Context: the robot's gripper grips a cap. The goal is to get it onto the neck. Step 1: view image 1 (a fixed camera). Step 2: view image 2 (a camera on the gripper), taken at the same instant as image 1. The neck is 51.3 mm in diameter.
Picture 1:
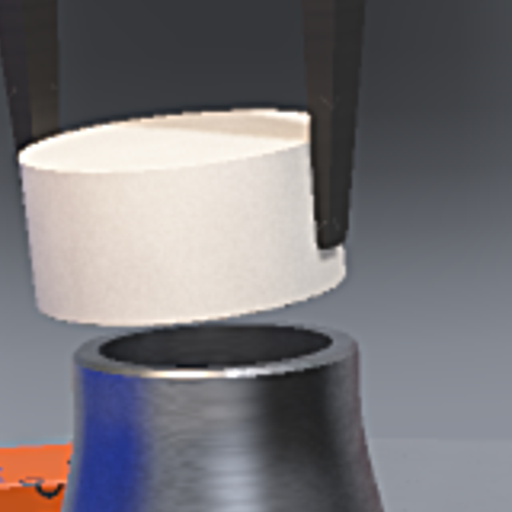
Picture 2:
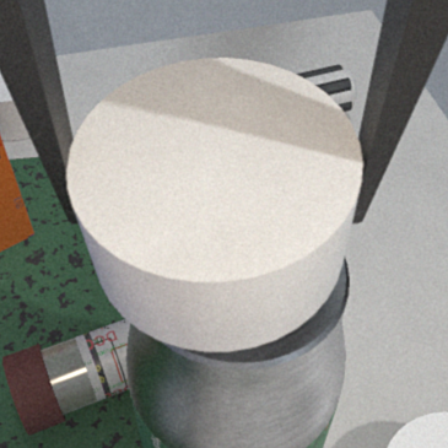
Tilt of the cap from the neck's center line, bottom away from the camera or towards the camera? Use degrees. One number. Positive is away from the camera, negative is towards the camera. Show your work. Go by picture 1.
If it were straight, the cap would be seen about 81° from end-on
It's seen about 78° from end-on
Its upper end leans 81 - 78 = 3° towards the camera, so its bottom points away from the camera
Answer: +3
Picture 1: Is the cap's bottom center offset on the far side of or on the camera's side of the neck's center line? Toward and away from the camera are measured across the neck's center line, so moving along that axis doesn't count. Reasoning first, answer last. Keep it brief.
Picture 1: bottom at (191, 289), neck at (215, 345)
Picture 2: bottom at (218, 238), neck at (239, 268)
Let g be the gap along the axis, d the offset away from picture 1's camera, and s the offset to the right in picture 1
s ≈ -3.8 mm
In picture 1 it looks 10.2 mm out along the axis: 0.98 g + 0.18 d = 10.2
In picture 2 it looks 6.5 mm out along the axis: 0.59 g + 0.68 d + 0.43 s = 6.5
Solving: g = 9.8 mm, d = 3.5 mm
Answer: far side
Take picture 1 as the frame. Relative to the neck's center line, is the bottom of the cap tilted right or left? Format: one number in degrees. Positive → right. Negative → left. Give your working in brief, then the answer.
Bottom at (191, 289)
20 mm back along its center line: (179, 179)
If it were straight, that would be at (187, 178)
The difference has a component of 7.6 px left
At about 5.65 px/mm, that's 7.6 / 5.65 = 1.3 mm
Its upper end leans asin(1.3 / 20) = 4° that way, so its bottom points right
Answer: +4
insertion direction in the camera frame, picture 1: [0.02, 0.98, 0.19]
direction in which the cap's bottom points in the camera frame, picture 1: [0.09, 0.97, 0.24]
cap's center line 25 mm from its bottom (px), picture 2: (214, 163)
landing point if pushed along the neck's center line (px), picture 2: (218, 264)
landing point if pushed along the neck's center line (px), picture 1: (193, 342)
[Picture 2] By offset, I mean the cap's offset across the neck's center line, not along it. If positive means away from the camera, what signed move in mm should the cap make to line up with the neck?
-1.0 mm
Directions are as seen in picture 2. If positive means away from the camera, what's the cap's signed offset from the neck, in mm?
+1.0 mm
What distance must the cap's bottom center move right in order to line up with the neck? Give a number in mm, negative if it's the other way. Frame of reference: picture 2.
+5.0
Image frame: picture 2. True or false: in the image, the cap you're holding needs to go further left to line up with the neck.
False
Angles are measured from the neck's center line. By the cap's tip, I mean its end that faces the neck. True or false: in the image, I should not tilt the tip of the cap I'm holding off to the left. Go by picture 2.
False
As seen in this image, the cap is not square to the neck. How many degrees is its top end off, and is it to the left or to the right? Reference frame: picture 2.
2 degrees, to the left
